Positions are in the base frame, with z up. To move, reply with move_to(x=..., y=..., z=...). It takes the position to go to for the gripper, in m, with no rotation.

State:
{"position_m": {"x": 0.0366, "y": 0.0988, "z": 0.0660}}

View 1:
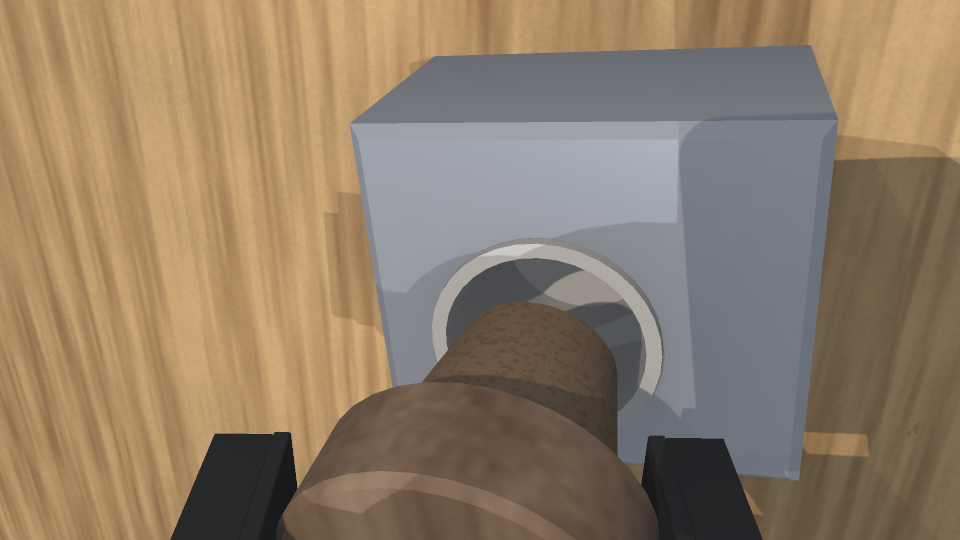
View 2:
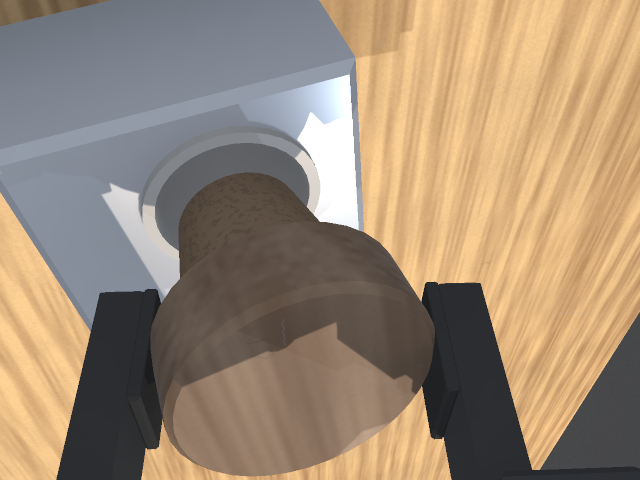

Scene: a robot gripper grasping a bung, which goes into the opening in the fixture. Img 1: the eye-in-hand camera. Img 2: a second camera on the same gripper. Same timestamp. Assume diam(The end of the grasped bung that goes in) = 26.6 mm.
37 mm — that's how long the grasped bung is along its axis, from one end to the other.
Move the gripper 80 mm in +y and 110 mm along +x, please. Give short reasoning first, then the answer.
Now at {"x": 0.0366, "y": 0.0988, "z": 0.0660}
Move by {"x": 0.1100, "y": 0.0800, "z": 0.0000}
x: 0.0366 + 0.1100 = 0.1466
y: 0.0988 + 0.0800 = 0.1788
z: 0.0660 + 0.0000 = 0.0660
Final answer: move_to(x=0.1466, y=0.1788, z=0.0660)
